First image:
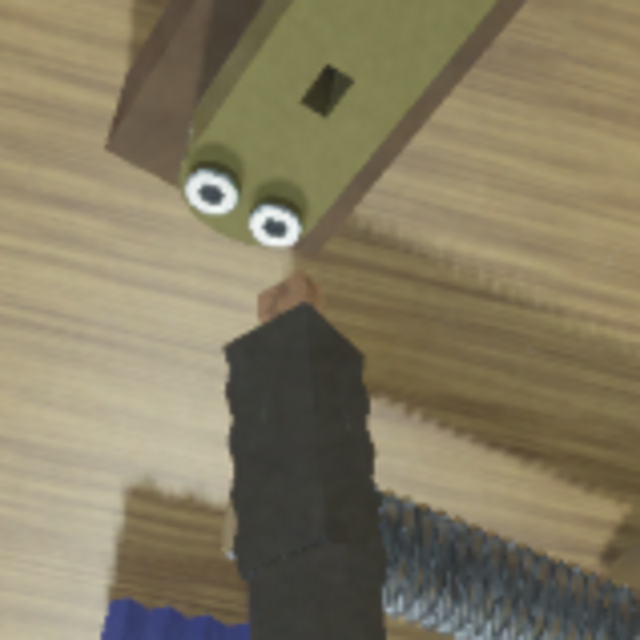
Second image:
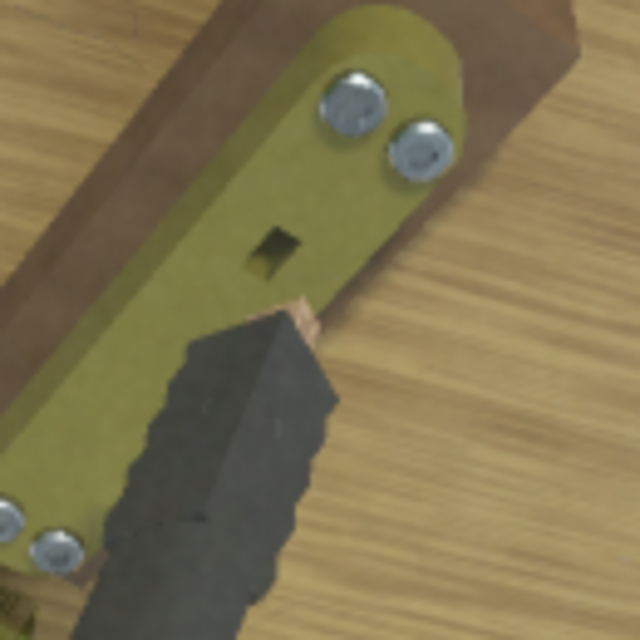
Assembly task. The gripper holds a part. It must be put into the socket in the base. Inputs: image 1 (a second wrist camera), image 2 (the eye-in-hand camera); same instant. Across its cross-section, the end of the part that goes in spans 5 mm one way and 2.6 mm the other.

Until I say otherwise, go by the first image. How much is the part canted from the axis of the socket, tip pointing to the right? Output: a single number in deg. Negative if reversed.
-11.1

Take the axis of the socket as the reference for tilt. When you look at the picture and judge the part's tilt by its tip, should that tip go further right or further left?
The tip should go further right.

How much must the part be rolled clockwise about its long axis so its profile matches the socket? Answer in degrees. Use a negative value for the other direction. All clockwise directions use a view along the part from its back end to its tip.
-24.8

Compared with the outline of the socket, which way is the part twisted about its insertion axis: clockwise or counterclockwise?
It's twisted clockwise.

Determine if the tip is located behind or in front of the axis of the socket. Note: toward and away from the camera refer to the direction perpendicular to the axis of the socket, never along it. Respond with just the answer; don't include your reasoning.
Behind

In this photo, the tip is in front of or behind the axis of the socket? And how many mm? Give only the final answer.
6.3 mm behind
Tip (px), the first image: [289, 290]
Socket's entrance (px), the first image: [326, 91]
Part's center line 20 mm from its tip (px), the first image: [304, 475]
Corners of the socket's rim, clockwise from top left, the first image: [327, 63], [355, 80], [326, 118], [298, 102]
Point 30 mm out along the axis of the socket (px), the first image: [279, 343]
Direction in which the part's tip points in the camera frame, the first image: [-0.12, -0.85, 0.51]
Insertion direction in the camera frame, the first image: [0.08, -0.85, 0.52]
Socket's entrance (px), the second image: [271, 254]
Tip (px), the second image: [284, 320]
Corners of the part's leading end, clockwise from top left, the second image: [248, 315], [304, 296], [320, 324], [264, 343]
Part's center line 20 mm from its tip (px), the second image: [219, 479]
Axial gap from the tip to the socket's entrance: 18.2 mm
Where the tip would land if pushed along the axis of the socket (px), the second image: [291, 192]
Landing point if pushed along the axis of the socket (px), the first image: [316, 146]
